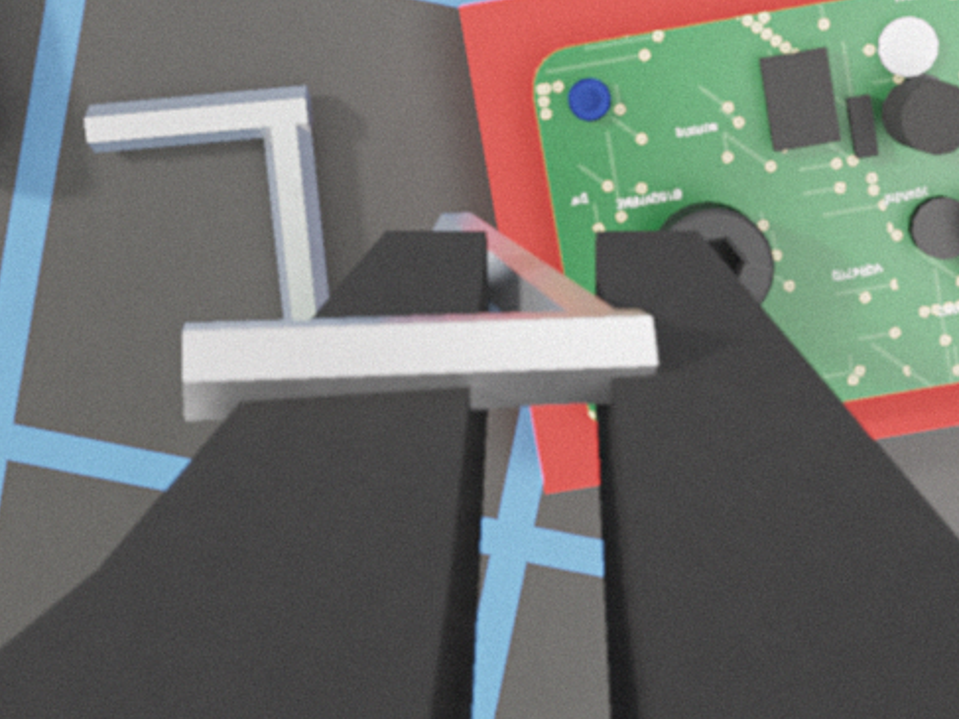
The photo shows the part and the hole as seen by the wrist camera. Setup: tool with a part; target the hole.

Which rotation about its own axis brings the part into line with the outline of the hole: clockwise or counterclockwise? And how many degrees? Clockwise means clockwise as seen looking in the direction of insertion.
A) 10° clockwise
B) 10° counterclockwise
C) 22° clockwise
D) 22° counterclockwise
B

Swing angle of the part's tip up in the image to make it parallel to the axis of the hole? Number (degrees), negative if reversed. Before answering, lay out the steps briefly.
Tip at [456, 237]
50 mm back along its center line: [560, 326]
If it were straight, that would be at [410, 352]
The difference has a component of 23.7 px up in the image
At about 16.82 px/mm, that's 23.7 / 16.82 = 1.4 mm
Its back end leans asin(1.4 / 50) = 2° that way, so its tip points down in the image
Answer: 2

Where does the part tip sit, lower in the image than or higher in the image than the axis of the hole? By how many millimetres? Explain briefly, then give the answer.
Tip at [456, 237], hole at [715, 268]
Gap along the axis ≈ 10.9 mm
Pushed straight in, it lands at [462, 222]
Its miss has a component of 46.2 px up in the image
Scale that way ≈ 10.25 px/mm
Offset = 46.2 / 10.25 = 4.5 mm
Answer: 4.5 mm higher
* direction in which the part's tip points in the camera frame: [-0.18, -0.08, 0.98]
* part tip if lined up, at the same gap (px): [729, 287]
